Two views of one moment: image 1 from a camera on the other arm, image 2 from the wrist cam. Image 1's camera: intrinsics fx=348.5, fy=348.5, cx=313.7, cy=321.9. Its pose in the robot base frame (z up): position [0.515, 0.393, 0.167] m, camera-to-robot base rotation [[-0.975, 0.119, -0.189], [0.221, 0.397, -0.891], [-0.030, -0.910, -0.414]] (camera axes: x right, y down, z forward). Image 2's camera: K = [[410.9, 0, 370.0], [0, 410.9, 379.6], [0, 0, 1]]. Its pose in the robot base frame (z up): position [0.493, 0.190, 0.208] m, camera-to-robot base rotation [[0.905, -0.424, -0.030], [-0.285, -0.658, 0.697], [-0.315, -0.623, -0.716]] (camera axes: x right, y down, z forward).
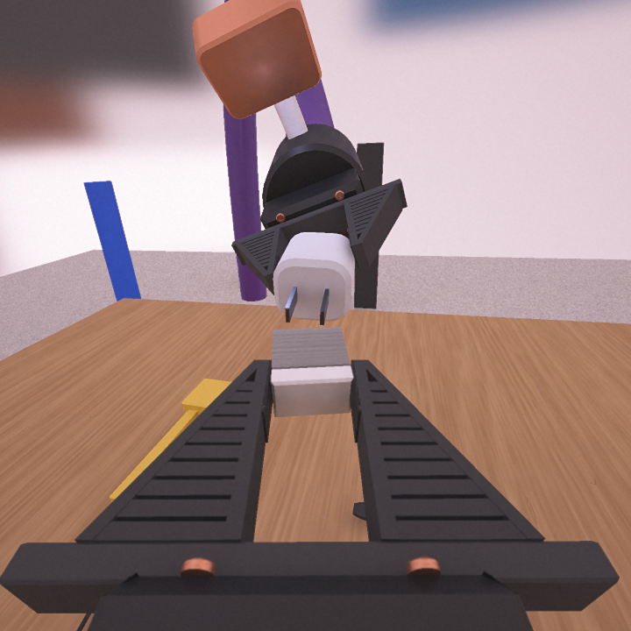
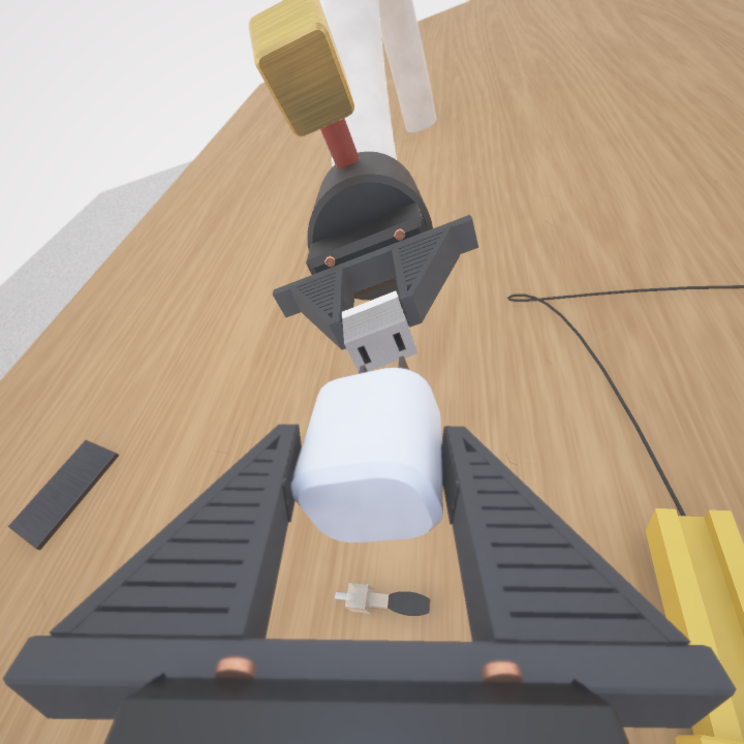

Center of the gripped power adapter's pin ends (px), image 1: x=304, y=317
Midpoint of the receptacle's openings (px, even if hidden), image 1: x=307, y=345
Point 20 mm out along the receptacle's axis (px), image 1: x=303, y=312
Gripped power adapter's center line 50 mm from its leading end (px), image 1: x=321, y=259
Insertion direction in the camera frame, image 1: [0.08, 0.57, -0.82]
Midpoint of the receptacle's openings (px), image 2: x=381, y=348
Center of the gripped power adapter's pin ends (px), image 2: x=385, y=367
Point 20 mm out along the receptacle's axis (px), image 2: x=389, y=383
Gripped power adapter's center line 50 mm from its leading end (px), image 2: x=365, y=511
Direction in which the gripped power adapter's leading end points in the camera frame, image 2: [0.11, -0.65, 0.75]
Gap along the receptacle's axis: 14.1 mm
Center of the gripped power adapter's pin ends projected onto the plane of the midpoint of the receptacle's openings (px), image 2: x=380, y=344
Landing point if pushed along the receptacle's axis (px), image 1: x=306, y=341
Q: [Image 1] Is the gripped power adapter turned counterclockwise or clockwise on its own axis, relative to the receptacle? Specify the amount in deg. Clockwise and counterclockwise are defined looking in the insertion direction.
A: 0°
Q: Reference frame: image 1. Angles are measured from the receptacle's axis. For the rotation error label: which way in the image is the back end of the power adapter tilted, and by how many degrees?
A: Right, 12°
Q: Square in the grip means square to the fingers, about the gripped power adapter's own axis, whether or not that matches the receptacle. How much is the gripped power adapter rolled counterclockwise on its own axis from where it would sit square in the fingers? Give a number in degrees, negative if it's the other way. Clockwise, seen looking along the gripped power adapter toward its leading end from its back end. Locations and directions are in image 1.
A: 21
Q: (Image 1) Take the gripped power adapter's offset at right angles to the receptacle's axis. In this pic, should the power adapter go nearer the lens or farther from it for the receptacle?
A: Farther
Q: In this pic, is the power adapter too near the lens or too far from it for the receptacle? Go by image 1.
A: Too near
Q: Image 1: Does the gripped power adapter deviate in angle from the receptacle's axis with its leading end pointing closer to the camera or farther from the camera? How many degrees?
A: Closer, 1°
